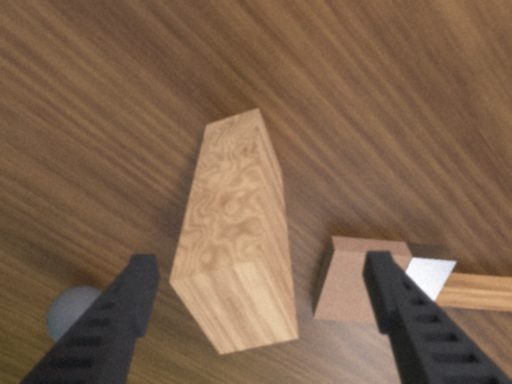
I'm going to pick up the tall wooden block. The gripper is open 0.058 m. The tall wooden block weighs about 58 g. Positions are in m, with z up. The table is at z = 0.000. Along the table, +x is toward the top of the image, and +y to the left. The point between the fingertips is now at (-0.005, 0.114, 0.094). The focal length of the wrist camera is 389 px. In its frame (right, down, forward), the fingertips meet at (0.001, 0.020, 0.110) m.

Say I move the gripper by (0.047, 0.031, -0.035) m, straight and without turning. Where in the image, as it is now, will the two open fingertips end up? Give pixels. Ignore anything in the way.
(51, 61) and (254, 57)

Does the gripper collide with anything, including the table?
No.

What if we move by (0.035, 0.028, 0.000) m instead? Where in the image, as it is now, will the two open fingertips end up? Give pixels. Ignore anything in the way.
(17, 159) and (267, 155)

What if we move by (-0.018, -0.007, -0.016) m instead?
(196, 268) and (365, 266)

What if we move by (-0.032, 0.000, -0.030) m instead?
(185, 267) and (333, 265)
